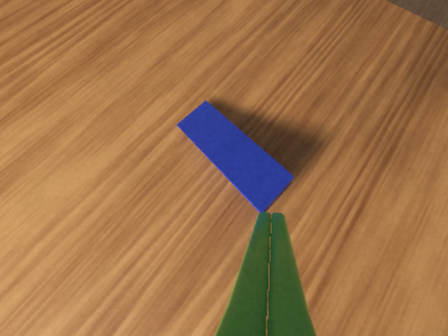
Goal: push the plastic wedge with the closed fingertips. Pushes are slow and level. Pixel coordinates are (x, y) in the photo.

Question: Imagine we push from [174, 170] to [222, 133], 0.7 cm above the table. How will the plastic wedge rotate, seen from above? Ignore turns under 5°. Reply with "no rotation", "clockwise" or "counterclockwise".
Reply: clockwise

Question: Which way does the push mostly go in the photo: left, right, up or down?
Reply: right
